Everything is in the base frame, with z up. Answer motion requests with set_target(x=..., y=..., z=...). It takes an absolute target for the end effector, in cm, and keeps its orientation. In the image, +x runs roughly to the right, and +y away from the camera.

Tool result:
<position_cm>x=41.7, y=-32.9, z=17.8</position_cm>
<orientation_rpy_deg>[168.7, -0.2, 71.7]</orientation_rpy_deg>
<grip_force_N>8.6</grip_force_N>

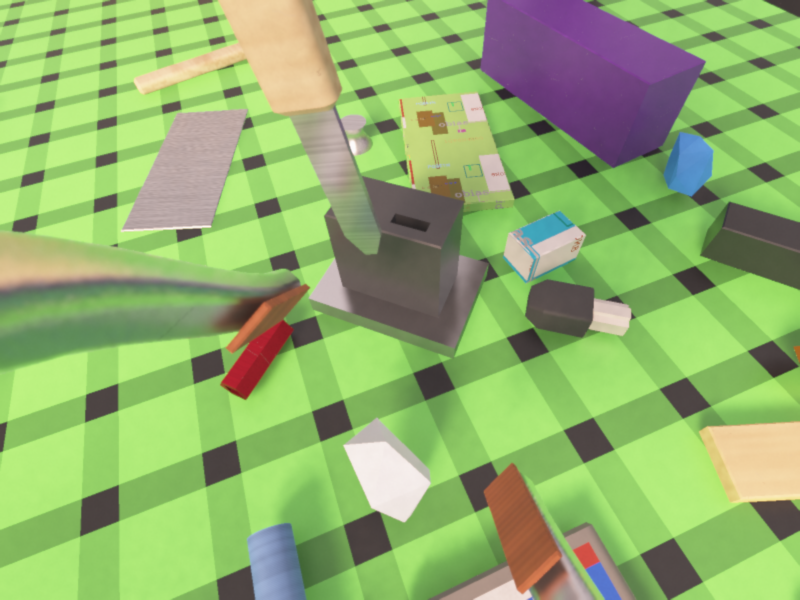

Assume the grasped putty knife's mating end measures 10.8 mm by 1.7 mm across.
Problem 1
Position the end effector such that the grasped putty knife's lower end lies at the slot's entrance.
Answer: set_target(x=42.8, y=-30.1, z=16.2)
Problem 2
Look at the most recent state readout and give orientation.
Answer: [168.7, -0.2, 71.7]
